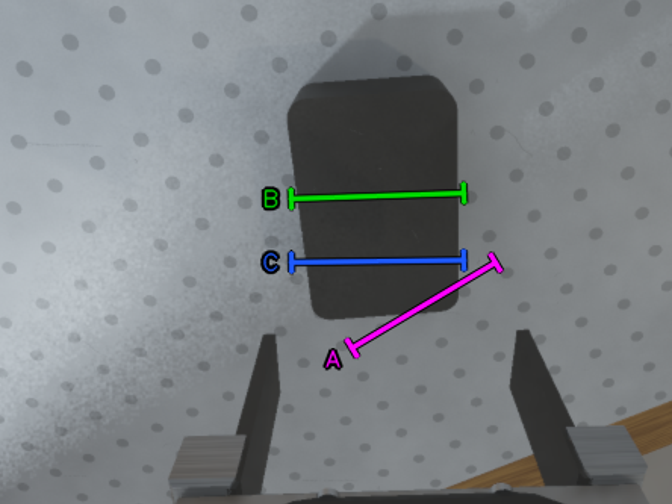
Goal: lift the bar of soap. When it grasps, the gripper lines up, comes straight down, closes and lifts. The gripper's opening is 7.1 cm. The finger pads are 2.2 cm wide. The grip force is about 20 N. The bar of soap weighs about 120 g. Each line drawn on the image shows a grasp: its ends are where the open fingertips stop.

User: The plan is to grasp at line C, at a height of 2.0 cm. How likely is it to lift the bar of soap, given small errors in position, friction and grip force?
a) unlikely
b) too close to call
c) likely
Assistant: c
